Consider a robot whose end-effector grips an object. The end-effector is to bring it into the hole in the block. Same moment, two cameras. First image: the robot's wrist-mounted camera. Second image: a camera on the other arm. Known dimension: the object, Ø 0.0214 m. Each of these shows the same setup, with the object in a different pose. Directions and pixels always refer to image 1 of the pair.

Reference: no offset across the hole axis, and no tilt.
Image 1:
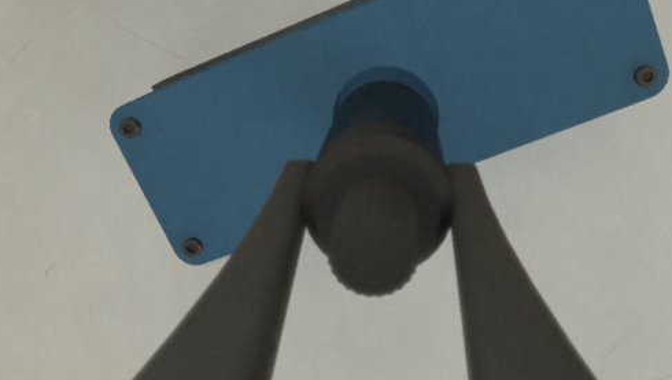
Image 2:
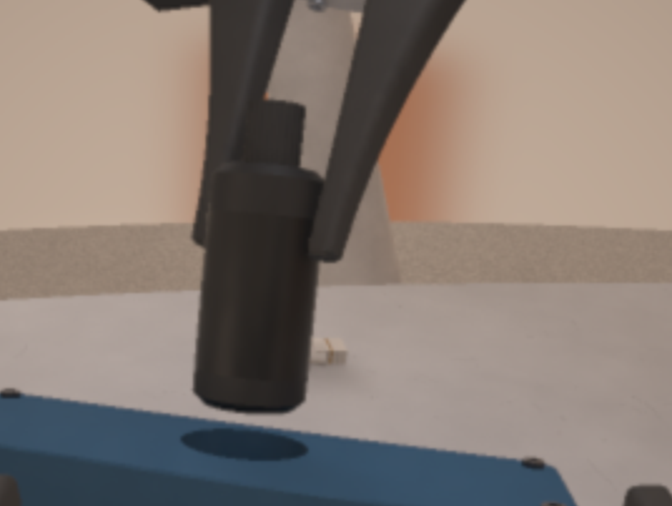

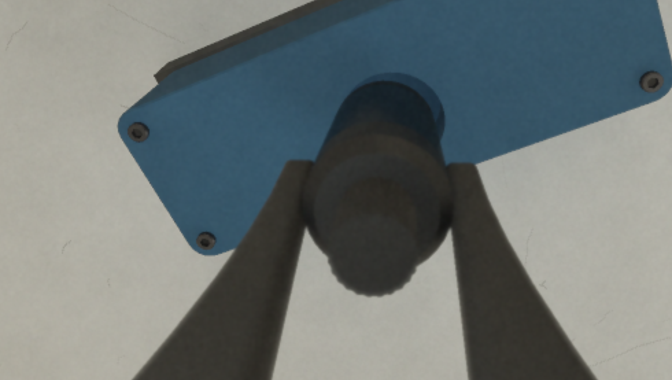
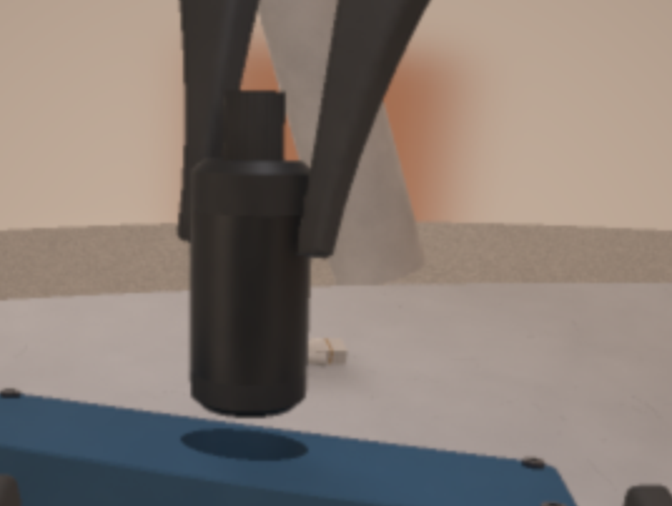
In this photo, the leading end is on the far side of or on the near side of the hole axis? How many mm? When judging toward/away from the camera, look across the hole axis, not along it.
2.4 mm to the near side

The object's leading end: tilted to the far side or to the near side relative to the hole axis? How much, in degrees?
8 degrees to the far side

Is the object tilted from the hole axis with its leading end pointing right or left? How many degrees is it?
1 degree right

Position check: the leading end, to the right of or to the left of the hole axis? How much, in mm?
1.6 mm left
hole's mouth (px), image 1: (392, 122)
